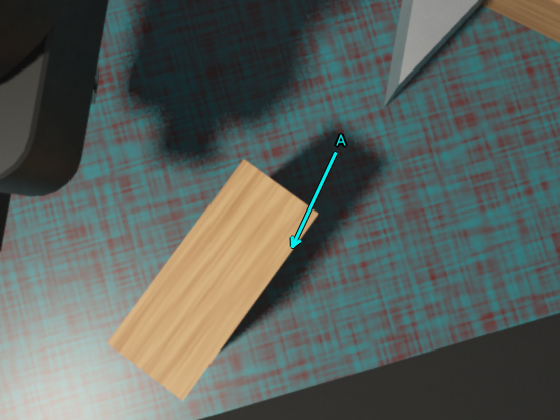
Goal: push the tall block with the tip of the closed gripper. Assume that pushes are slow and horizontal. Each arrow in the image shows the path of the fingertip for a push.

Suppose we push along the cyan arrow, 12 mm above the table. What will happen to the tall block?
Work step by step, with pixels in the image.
The push goes from (335, 153) to (292, 246).
In the image, it goes mostly down.
The center of mass is at (226, 273). Projected to the push's height, it's at (232, 271).
The push's line passes right of the center of mass.
Pushing down, right of the center of mass, turns it clockwise.
Answer: It slides, and turns clockwise by about 10° (seen from above).
